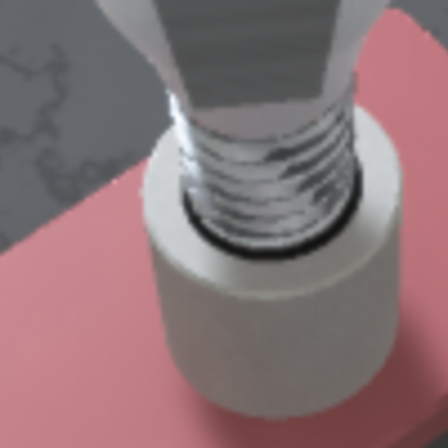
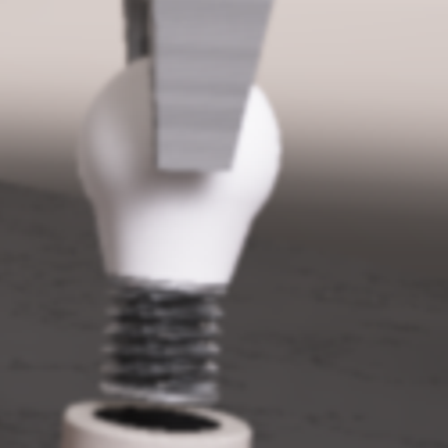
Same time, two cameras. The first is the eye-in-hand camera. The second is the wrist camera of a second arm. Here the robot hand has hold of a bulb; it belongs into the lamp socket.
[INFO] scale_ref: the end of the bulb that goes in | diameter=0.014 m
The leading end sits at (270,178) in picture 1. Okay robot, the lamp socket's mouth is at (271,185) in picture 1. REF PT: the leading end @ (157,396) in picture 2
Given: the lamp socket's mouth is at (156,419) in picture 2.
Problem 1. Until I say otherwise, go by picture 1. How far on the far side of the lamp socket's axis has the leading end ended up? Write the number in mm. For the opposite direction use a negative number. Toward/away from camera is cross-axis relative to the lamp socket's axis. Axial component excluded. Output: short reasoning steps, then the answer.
Picture 1: leading end at (270,178), lamp socket at (271,185)
Picture 2: leading end at (157,396), lamp socket at (156,419)
Let g be the gap along the axis, d the offset away from picture 1's camera, and s the offset to the right in picture 1
s ≈ 0.0 mm
In picture 1 it looks 0.5 mm out along the axis: 0.65 g + 0.76 d = 0.5
In picture 2 it looks 2.6 mm out along the axis: 0.98 g - 0.19 d - 0.02 s = 2.6
Solving: g = 2.4 mm, d = -1.4 mm
So: -1.4
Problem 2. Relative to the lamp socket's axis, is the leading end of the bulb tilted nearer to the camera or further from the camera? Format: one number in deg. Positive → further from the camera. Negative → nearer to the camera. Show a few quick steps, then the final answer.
Leading end at (270,178)
10 mm back along its center line: (262,92)
If it were straight, that would be at (264,84)
The difference has a component of 7.9 px nearer to the camera
At about 10.79 px/mm, that's 7.9 / 10.79 = 0.7 mm
Its top leans asin(0.7 / 10) = 4° that way, so its leading end points further from the camera
So: 4
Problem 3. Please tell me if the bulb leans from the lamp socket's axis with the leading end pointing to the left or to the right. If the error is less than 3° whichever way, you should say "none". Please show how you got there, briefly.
Leading end at (270,178)
10 mm back along its center line: (262,92)
If it were straight, that would be at (264,84)
The difference has a component of 2.0 px to the left
At about 13.42 px/mm, that's 2.0 / 13.42 = 0.1 mm
Its top leans asin(0.1 / 10) = 1° that way, so its leading end points to the right
So: none
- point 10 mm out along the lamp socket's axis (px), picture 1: (265,94)
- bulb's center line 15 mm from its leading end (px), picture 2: (167,269)
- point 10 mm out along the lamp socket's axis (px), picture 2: (162,334)
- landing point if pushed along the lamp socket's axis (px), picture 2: (155,416)
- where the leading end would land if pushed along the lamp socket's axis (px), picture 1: (272,198)
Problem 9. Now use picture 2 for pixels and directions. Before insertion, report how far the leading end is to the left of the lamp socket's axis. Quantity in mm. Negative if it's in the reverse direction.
0.1
